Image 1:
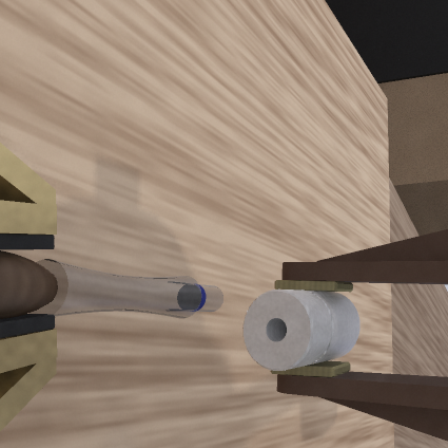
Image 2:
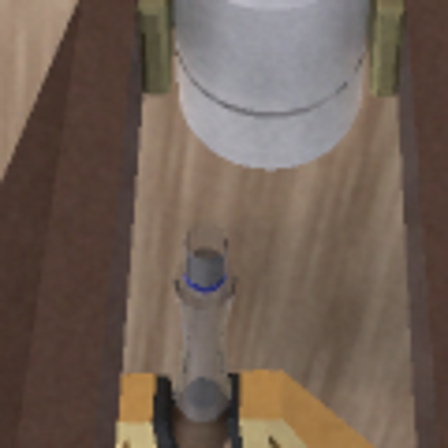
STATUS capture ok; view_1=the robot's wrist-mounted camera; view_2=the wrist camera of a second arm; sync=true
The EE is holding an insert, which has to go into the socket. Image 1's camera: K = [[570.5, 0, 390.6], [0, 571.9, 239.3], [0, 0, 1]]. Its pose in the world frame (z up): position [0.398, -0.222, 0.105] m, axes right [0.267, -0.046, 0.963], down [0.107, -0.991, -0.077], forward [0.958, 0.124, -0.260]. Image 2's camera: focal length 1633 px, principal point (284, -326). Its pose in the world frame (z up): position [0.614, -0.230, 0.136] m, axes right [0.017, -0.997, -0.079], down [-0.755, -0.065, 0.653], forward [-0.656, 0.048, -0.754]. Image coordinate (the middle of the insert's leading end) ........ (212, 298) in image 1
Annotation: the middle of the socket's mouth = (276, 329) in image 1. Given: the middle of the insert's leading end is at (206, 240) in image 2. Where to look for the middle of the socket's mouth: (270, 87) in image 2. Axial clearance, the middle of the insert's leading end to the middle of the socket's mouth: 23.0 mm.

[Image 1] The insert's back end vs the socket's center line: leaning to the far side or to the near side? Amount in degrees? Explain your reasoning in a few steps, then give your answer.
If it were straight, the insert would be seen about 37° from end-on
It's seen about 33° from end-on
Its back end leans 37 - 33 = 4° to the near side, so its tip points to the far side
Answer: 4° to the near side
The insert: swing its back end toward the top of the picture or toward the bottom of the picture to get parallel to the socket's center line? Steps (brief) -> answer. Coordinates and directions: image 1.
Tip at (212, 298)
30 mm back along its center line: (46, 288)
If it were straight, that would be at (30, 297)
The difference has a component of 7.8 px toward the top of the picture
At about 9.84 px/mm, that's 7.8 / 9.84 = 0.8 mm
Its back end leans asin(0.8 / 30) = 2° that way, so its tip points toward the bottom of the picture
Answer: Down
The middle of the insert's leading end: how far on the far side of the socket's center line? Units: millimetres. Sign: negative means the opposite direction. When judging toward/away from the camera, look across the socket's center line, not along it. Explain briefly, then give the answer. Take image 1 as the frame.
Image 1: tip at (212, 298), socket at (276, 329)
Image 2: tip at (206, 240), socket at (270, 87)
Let g be the gap along the axis, d the offset away from image 1's camera, and s the offset downward in image 1
s ≈ -5.6 mm
In image 1 it looks 9.2 mm out along the axis: 0.51 g + 0.86 d + 0.04 s = 9.2
In image 2 it looks 13.9 mm out along the axis: 0.52 g - 0.85 d + 0.06 s = 13.9
Solving: g = 23.0 mm, d = -2.7 mm
Answer: -2.7
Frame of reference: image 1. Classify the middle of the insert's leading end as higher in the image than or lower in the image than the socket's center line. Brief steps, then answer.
Tip at (212, 298), socket at (276, 329)
Gap along the axis ≈ 23.0 mm
Pushed straight in, it lands at (288, 299)
Its miss has a component of 30.0 px toward the top of the picture
Scale that way ≈ 5.31 px/mm
Offset = 30.0 / 5.31 = 5.6 mm
Answer: Higher
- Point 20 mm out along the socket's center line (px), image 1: (210, 335)
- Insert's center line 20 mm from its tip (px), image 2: (203, 345)
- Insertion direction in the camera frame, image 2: [0.01, -0.71, -0.70]
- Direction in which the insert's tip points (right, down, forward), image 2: [0.04, -0.76, -0.65]
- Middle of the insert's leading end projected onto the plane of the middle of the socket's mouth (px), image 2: (200, 111)
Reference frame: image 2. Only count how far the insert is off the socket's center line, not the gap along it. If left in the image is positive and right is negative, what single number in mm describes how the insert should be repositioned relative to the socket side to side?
-5.9 mm
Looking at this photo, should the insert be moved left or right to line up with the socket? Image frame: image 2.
It should be moved right.
